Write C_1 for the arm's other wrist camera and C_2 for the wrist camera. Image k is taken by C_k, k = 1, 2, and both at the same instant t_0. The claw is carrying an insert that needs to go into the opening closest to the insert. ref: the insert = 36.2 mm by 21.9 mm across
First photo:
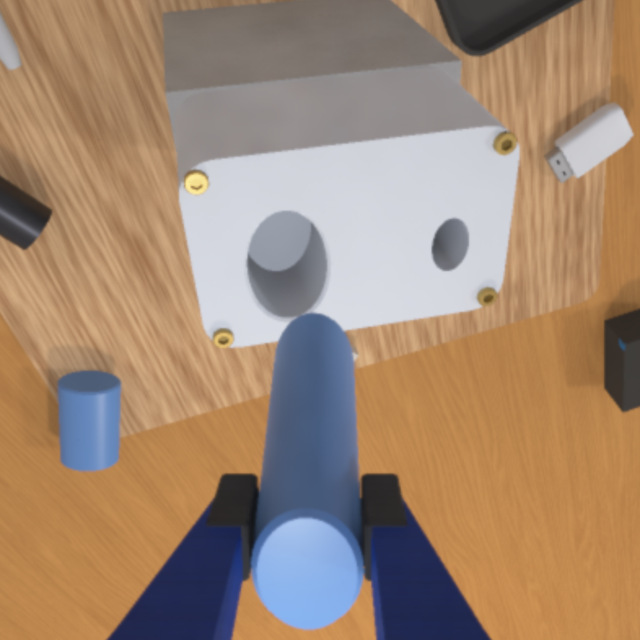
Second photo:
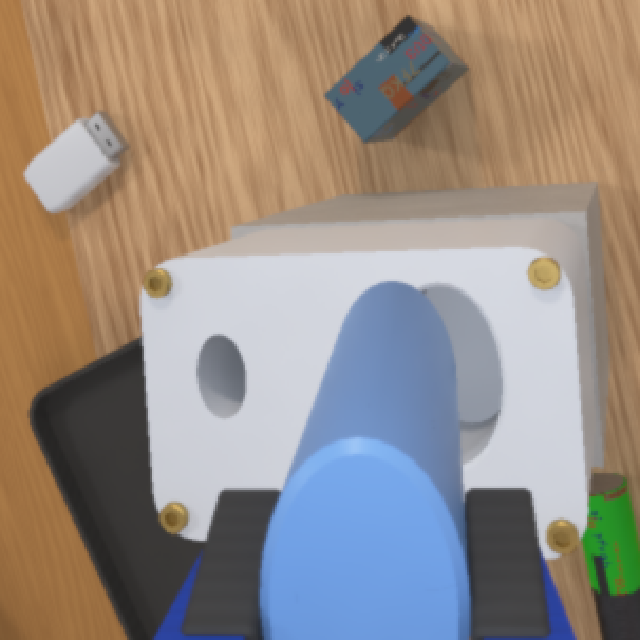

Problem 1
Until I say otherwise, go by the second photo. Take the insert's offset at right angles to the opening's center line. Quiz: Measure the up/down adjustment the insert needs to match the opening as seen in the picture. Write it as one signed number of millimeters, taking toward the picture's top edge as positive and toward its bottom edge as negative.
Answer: -9.6 mm
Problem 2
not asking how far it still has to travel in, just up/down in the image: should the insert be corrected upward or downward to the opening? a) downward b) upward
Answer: a
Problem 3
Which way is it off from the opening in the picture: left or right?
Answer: Left
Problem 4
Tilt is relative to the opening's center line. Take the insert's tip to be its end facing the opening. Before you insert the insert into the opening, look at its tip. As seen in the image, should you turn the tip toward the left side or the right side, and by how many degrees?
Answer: The right side, 12 degrees
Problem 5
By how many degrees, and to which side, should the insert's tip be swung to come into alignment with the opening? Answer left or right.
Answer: 12 degrees, right
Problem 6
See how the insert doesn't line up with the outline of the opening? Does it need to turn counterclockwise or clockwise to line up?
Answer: counterclockwise
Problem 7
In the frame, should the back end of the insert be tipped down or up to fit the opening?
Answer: up
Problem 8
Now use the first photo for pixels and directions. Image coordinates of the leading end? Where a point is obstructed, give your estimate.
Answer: x=314, y=365
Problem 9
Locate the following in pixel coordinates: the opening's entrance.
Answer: x=288, y=268
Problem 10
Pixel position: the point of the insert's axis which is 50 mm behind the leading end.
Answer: x=309, y=506
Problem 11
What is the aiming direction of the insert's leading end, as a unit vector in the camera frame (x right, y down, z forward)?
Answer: [0.00, -0.54, 0.84]
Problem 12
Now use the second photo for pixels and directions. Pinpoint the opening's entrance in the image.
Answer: x=443, y=377
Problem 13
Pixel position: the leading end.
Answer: x=395, y=378
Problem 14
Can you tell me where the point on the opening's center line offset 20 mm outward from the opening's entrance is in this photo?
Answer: x=423, y=407
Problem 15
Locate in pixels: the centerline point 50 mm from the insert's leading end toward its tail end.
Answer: x=375, y=524
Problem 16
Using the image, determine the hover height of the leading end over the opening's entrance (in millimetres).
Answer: 34.9 mm
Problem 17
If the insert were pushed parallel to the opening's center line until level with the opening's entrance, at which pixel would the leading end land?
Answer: x=435, y=332
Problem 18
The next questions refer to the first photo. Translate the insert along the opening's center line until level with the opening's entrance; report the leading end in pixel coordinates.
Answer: x=294, y=294
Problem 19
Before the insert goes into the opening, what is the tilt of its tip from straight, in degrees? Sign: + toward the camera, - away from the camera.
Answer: -6°
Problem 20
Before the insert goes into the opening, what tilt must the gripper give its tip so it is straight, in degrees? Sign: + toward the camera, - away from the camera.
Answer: +6°
